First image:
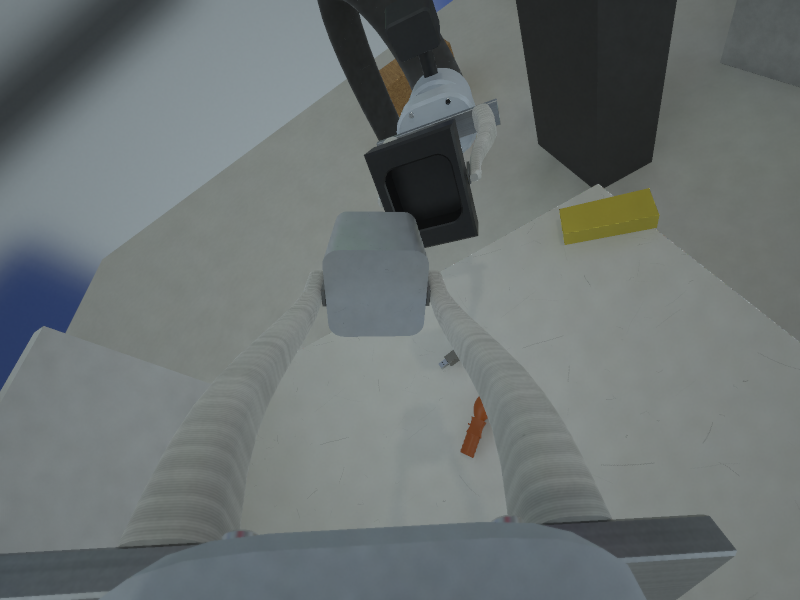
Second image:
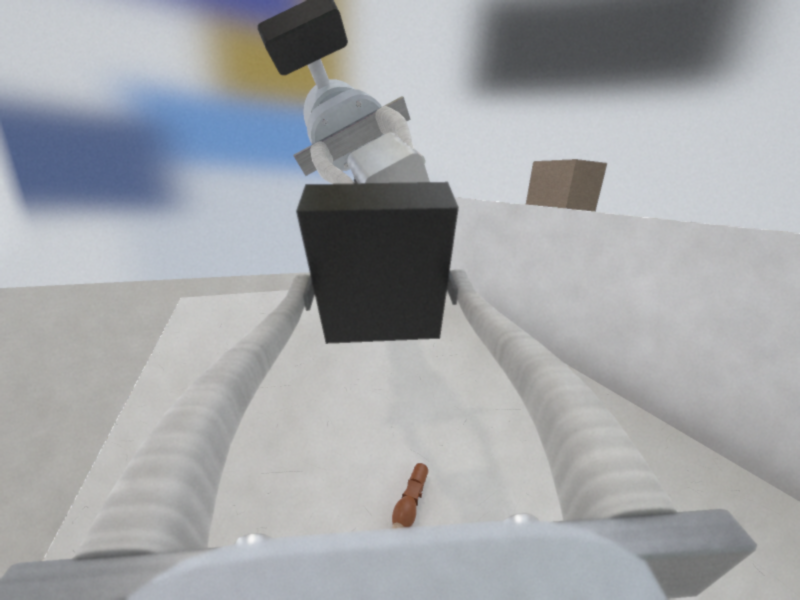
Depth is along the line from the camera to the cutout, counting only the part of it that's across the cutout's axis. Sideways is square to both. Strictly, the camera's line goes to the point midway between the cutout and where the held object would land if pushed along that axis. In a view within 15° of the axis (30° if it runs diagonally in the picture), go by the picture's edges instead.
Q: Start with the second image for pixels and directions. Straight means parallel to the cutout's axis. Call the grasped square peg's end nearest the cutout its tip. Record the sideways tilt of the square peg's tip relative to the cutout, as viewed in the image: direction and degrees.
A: Right, 16°
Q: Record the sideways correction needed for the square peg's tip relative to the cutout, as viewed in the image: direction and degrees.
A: Left, 16°
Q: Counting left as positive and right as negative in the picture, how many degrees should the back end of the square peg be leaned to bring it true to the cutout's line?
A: -16°
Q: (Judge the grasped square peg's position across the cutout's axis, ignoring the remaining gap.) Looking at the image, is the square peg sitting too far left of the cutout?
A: No
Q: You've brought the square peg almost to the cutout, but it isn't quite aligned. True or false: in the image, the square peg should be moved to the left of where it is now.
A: True
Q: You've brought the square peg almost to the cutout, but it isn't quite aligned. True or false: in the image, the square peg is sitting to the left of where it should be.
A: False
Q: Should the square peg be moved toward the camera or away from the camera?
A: toward the camera
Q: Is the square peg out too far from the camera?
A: Yes
